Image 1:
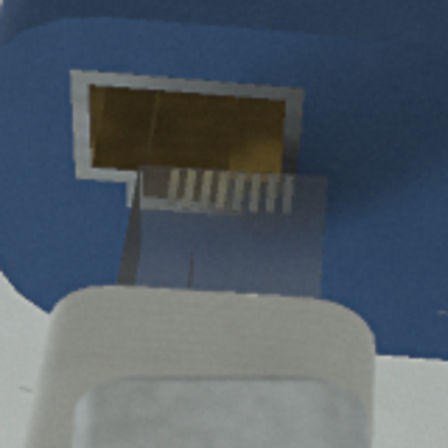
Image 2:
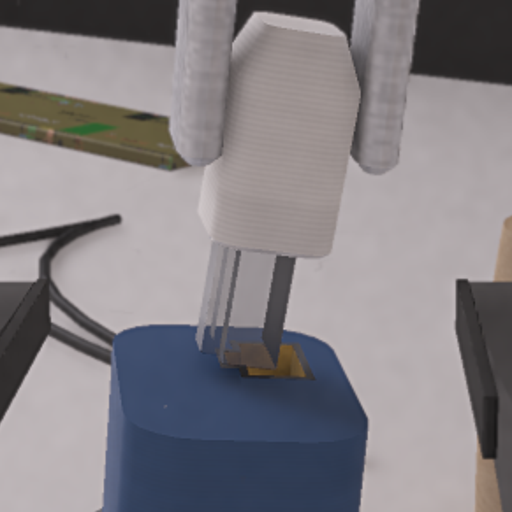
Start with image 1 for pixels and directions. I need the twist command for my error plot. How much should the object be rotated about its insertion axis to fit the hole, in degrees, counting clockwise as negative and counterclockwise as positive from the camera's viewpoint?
-2°
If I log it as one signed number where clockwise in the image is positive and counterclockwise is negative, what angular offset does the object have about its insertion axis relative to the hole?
-2°
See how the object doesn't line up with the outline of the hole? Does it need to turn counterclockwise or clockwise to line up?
clockwise
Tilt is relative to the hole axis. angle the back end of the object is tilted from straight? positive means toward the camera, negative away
+5°
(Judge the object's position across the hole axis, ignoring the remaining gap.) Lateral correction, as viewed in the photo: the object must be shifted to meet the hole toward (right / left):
Left
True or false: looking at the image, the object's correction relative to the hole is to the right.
False
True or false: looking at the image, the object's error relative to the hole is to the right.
True
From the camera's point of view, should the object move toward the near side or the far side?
Toward the near side.
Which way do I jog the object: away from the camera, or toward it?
toward
